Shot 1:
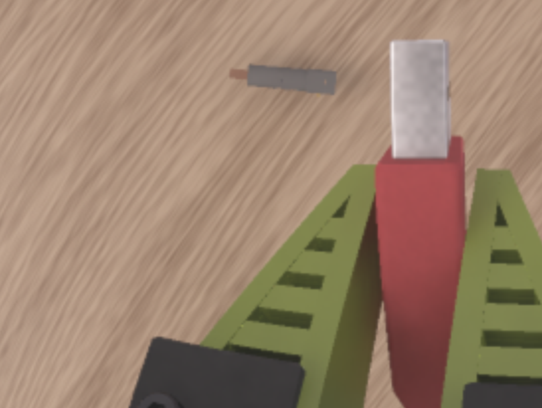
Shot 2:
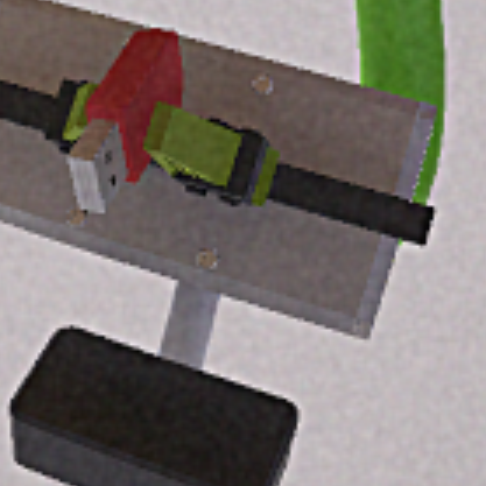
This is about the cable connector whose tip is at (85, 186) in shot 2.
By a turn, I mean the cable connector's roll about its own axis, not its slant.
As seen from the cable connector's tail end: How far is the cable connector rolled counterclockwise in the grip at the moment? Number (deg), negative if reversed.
-10.0
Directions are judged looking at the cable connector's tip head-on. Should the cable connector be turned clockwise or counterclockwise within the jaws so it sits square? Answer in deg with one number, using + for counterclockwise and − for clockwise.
-10.0
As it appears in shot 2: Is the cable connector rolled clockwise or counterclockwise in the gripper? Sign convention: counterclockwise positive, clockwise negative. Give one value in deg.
10.0
